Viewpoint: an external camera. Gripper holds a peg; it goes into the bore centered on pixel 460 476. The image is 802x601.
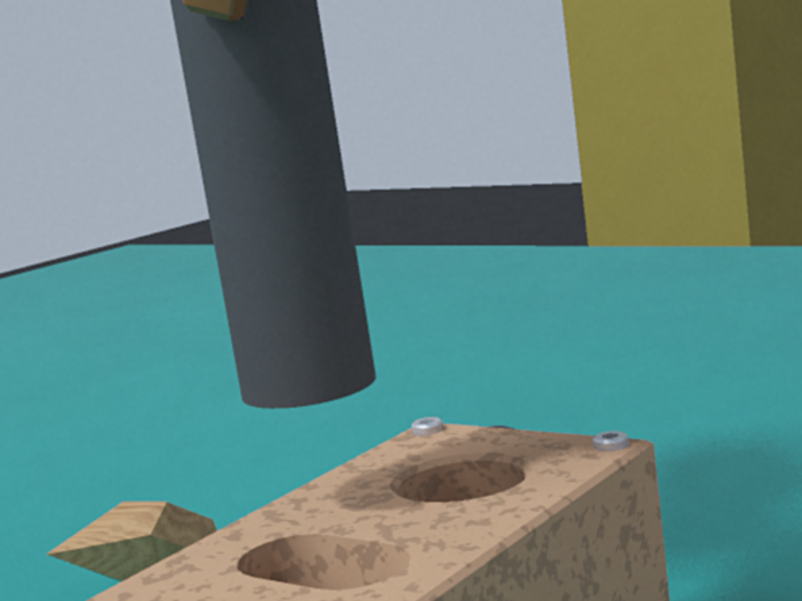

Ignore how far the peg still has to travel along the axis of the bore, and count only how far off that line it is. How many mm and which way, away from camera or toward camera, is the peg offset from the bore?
8 mm toward the camera.
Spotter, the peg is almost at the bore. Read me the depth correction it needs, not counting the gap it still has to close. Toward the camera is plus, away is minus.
-8 mm
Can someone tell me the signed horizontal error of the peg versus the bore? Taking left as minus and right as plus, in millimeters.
-23 mm
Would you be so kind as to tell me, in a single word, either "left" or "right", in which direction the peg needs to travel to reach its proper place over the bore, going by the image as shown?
right
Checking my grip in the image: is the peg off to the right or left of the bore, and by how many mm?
Left, 23 mm
